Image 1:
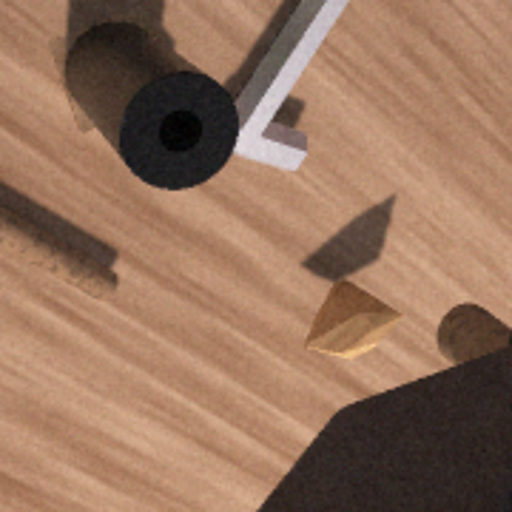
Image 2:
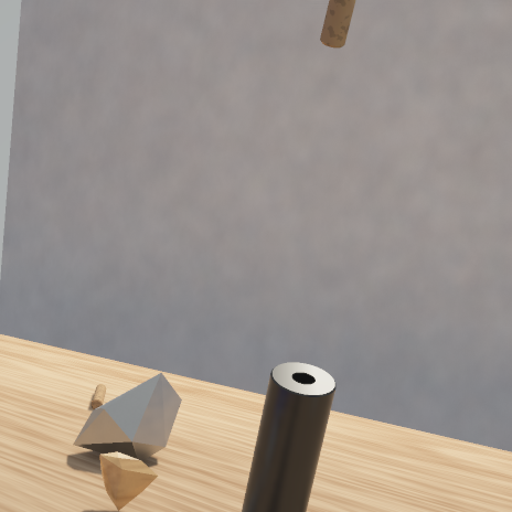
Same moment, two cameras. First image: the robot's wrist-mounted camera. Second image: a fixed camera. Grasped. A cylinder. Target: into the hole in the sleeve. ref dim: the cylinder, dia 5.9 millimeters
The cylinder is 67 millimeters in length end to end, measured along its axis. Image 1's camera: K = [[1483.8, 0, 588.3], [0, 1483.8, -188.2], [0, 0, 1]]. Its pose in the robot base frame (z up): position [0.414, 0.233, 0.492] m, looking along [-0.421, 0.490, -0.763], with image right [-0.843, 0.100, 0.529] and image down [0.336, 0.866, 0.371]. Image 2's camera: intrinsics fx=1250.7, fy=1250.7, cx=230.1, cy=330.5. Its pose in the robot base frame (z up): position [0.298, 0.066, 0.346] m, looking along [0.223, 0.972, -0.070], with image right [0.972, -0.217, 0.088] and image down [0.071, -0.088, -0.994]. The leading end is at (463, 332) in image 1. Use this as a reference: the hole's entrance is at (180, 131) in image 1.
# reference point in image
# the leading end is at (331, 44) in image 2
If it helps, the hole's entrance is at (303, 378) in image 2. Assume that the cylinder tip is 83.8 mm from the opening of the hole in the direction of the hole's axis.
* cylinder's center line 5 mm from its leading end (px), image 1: (480, 346)
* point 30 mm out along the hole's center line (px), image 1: (227, 175)
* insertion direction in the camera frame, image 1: [-0.45, 0.00, 0.90]
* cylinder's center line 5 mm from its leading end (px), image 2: (336, 23)
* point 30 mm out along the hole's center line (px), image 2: (327, 273)
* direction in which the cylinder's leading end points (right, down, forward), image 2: [-0.20, 0.85, 0.50]
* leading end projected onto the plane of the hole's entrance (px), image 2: (266, 360)
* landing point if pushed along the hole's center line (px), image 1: (253, 156)

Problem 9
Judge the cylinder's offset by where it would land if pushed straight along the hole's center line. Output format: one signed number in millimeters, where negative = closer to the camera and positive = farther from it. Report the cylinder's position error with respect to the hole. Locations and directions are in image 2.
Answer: 5.2

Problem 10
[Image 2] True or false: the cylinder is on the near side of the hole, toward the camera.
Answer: False

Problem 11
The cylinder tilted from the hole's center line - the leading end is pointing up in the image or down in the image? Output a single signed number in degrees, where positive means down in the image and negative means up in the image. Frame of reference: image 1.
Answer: 3

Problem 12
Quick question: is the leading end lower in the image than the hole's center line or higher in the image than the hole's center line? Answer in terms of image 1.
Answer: lower
